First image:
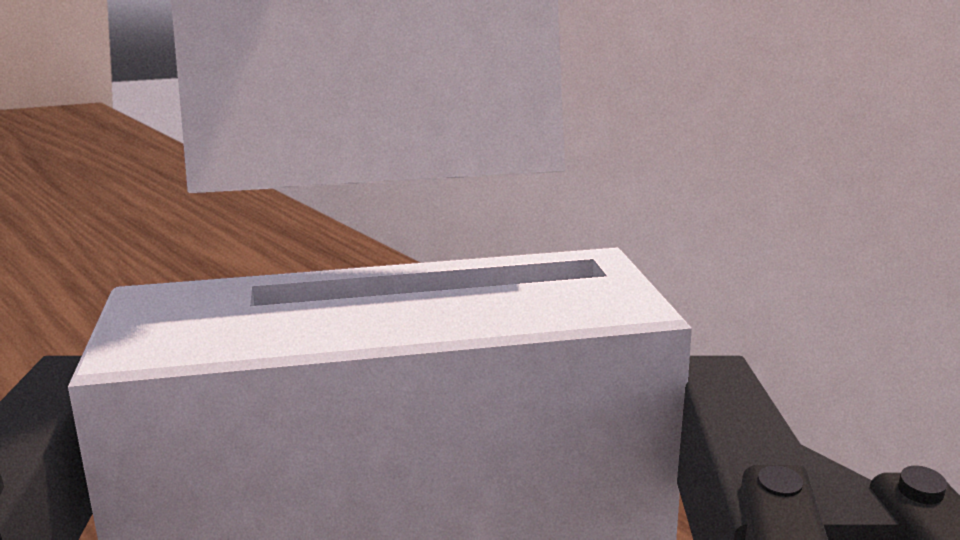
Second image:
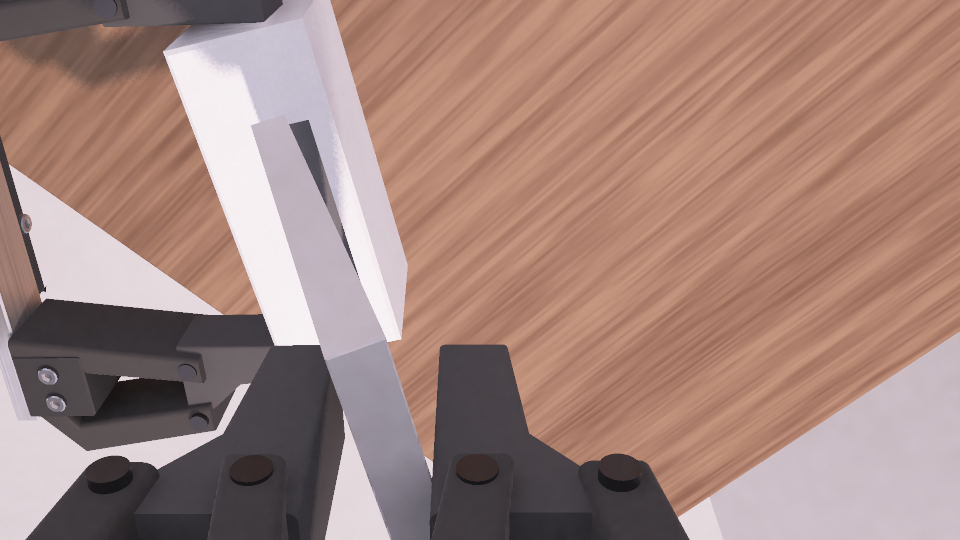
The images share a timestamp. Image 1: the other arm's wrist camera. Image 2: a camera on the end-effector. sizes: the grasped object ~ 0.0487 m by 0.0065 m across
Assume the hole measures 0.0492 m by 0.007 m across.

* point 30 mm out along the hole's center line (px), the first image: [422, 65]
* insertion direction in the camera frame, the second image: [-0.03, -0.45, 0.89]
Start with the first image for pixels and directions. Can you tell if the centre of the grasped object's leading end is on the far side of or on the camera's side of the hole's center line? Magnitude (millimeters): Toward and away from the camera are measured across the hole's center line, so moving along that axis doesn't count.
camera's side, 1 mm
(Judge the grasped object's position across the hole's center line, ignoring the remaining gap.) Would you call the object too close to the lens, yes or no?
Yes
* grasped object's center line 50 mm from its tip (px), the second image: [351, 350]
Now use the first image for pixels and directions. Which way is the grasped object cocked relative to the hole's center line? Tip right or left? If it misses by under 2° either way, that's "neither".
neither
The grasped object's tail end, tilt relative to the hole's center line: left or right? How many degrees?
left, 1°
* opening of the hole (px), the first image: [430, 281]
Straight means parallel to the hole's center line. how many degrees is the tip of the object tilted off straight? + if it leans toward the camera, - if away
+15°
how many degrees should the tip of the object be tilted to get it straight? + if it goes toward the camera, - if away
-15°
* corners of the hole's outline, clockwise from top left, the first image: [252, 286], [593, 258], [607, 276], [250, 306]
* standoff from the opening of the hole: 15 mm
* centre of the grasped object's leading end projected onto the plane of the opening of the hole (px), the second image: [316, 205]
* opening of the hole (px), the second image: [327, 230]
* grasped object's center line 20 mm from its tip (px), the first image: [370, 28]
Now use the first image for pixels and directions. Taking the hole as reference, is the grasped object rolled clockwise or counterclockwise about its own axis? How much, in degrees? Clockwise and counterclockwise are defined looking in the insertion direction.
0°
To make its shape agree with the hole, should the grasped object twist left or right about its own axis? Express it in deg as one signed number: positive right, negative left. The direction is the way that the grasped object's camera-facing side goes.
0
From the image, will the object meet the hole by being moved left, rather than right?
No
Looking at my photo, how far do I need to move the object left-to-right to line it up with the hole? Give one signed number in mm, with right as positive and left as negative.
+6 mm
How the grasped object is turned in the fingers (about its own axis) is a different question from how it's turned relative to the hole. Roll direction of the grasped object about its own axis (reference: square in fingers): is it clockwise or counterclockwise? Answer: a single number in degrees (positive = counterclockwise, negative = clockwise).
14
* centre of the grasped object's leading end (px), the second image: [307, 234]
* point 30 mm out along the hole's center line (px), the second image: [309, 297]
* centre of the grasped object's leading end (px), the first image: [380, 182]
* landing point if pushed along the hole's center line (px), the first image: [386, 286]
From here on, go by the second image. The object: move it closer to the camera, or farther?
Farther
